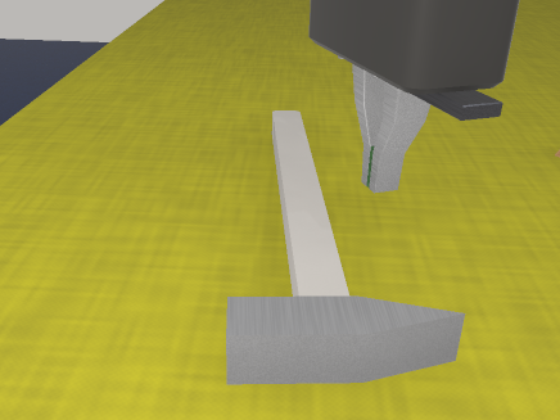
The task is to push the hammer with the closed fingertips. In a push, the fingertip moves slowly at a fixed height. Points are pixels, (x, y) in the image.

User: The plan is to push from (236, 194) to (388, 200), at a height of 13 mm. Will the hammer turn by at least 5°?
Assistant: Yes.
